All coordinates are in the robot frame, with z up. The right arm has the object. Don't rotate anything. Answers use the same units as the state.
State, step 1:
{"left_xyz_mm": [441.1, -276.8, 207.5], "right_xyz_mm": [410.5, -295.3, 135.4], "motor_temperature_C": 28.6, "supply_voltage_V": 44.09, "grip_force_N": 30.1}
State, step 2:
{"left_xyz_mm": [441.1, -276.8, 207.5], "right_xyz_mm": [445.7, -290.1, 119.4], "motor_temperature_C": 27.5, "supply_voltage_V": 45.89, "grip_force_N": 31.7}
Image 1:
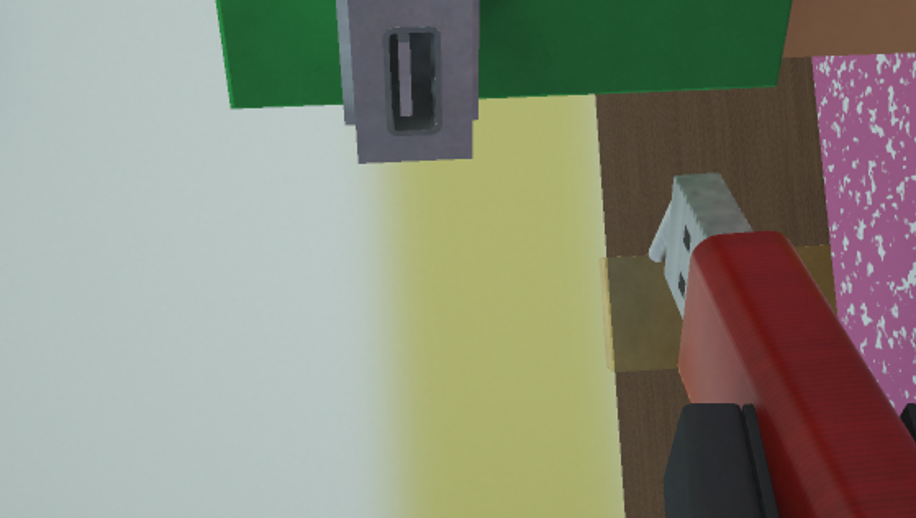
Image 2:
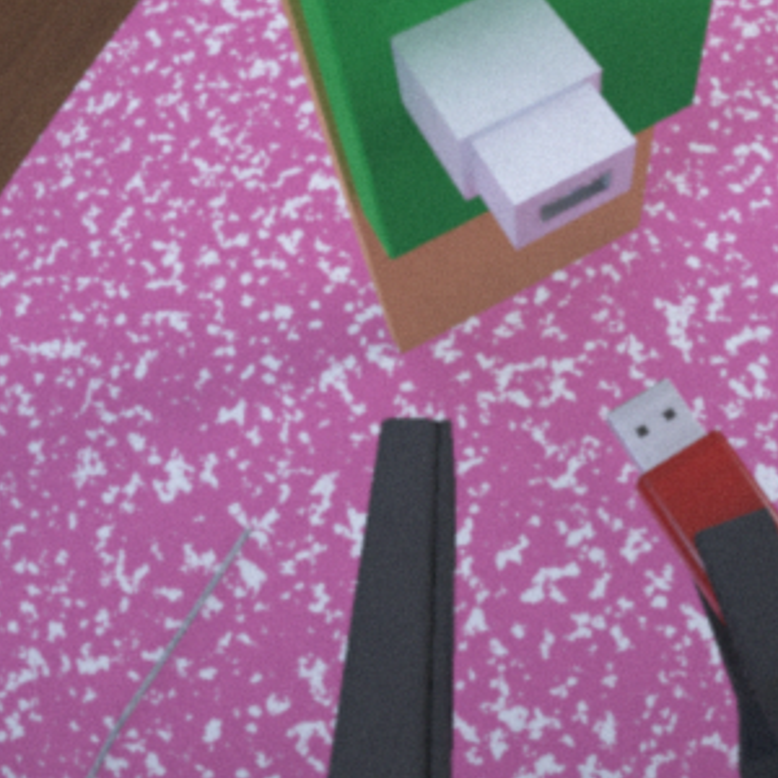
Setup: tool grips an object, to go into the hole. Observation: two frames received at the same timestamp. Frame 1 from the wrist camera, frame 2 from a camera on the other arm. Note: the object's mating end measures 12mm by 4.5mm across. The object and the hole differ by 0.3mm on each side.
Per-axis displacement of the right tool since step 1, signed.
[35.2, 5.2, -16.0]
